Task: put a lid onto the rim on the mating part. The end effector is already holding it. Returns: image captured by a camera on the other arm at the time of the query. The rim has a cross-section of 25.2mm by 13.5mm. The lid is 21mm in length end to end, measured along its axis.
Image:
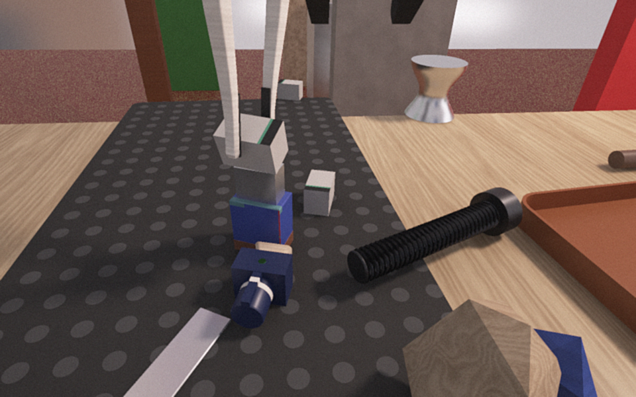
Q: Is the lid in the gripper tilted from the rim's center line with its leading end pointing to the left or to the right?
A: Right
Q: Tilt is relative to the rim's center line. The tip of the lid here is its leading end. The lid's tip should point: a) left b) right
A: a
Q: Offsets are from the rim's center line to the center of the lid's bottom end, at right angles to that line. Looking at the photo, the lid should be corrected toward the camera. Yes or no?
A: No
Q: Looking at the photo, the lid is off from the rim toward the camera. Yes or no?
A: Yes
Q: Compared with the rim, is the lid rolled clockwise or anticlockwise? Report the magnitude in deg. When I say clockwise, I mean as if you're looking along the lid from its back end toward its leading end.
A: 0.2 degrees clockwise
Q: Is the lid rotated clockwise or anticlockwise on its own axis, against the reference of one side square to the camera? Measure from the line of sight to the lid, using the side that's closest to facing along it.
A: Clockwise
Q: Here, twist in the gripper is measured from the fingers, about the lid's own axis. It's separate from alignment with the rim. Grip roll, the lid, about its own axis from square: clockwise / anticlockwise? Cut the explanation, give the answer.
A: Anticlockwise
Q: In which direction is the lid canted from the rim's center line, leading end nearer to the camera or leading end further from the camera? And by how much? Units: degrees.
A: 18.7 degrees further
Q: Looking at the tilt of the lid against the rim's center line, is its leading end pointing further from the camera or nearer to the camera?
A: Further
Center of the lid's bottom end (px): [256, 157]
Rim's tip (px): [258, 165]
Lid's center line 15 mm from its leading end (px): [250, 136]
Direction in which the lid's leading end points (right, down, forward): [0.05, 0.61, 0.79]
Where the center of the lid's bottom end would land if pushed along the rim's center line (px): [257, 173]
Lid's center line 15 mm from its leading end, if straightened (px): [254, 131]
